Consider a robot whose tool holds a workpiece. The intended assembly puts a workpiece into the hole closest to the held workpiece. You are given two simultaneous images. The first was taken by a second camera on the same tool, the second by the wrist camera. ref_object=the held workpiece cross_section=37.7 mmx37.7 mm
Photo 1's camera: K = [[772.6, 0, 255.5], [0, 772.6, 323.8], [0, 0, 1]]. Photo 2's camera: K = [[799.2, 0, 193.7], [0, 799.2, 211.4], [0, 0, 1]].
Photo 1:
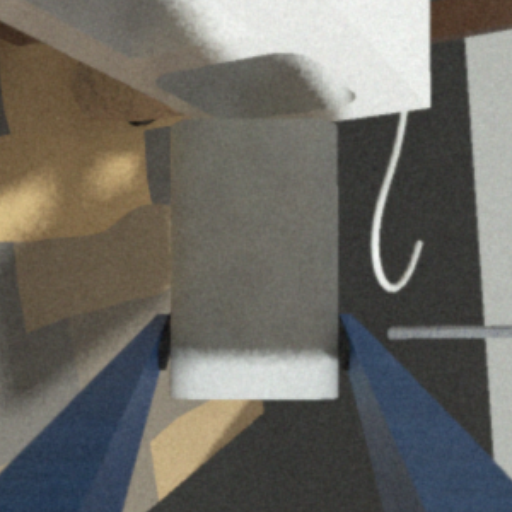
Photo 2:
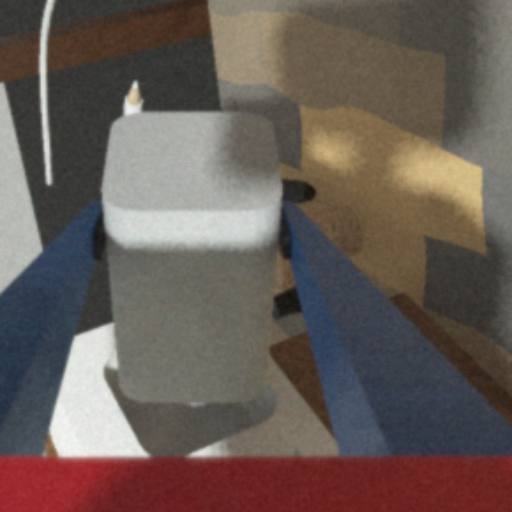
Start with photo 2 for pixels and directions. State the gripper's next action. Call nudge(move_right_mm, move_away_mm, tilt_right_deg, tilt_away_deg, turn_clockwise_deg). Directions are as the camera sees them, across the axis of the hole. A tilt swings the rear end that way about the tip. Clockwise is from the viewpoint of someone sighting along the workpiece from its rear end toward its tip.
nudge(-1.1, -4.3, 0, 0, -27)

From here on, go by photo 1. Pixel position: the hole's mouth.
[258, 91]

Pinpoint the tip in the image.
[254, 141]

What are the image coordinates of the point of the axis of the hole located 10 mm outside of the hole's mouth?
[258, 132]

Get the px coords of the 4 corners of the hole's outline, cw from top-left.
[141, 78], [301, 47], [365, 102], [226, 123]

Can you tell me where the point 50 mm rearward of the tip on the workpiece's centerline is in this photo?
[254, 348]

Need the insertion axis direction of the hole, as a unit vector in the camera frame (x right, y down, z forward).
[0.00, -1.00, 0.03]

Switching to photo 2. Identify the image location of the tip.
[192, 345]

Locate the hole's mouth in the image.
[188, 384]

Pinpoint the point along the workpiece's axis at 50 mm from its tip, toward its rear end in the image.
[192, 196]

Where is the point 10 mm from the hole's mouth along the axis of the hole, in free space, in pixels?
[188, 360]

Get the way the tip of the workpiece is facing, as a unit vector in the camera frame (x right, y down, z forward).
[0.00, 0.78, 0.62]

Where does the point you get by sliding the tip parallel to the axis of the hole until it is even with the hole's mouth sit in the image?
[192, 372]

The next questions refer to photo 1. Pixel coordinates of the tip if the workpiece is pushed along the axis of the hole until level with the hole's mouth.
[254, 97]
